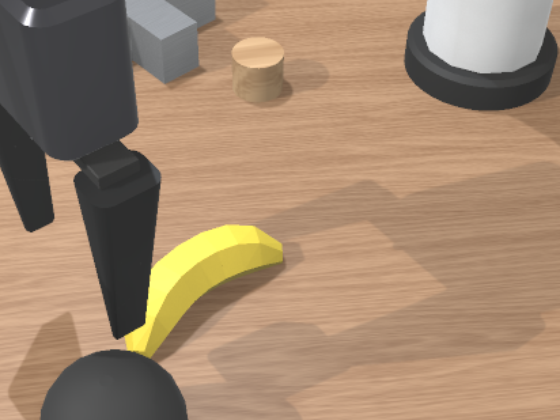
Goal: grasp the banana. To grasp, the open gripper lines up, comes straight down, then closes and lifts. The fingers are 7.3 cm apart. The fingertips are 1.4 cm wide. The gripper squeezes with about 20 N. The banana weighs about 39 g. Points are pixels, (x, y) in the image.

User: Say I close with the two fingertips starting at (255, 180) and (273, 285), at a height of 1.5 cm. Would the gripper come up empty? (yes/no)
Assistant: yes
